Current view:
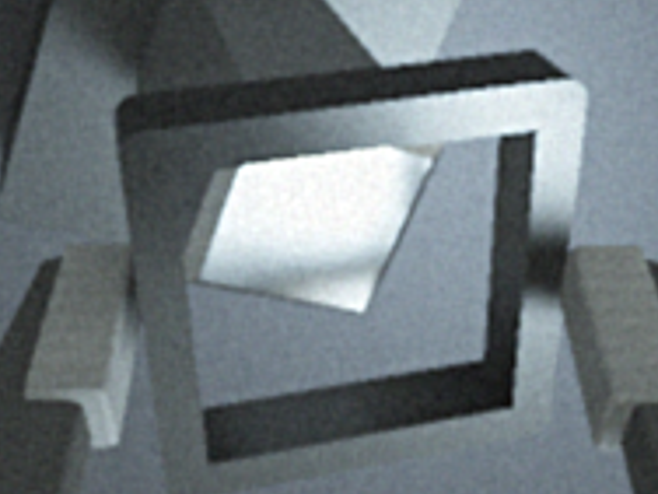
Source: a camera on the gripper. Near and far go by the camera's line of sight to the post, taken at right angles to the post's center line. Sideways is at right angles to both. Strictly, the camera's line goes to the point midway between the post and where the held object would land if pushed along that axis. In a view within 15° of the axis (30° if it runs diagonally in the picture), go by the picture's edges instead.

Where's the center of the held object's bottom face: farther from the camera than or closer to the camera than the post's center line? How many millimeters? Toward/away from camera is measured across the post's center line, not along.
2.3 mm closer
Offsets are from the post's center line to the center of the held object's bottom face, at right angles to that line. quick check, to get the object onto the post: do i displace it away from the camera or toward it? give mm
away from the camera, 2.3 mm
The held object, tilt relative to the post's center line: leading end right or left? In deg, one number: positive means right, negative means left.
1
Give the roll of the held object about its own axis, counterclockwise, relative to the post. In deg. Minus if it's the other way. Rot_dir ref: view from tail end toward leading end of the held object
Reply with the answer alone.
23
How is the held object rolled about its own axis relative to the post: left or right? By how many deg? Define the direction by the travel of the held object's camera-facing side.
23 degrees left
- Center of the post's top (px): (315, 219)
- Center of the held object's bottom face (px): (342, 259)
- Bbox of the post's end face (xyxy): [199, 115, 431, 310]
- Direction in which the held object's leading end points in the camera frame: [-0.22, -0.46, 0.86]
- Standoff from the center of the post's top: 12.2 mm
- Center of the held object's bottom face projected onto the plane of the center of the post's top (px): (312, 201)
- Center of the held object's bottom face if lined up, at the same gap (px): (344, 278)
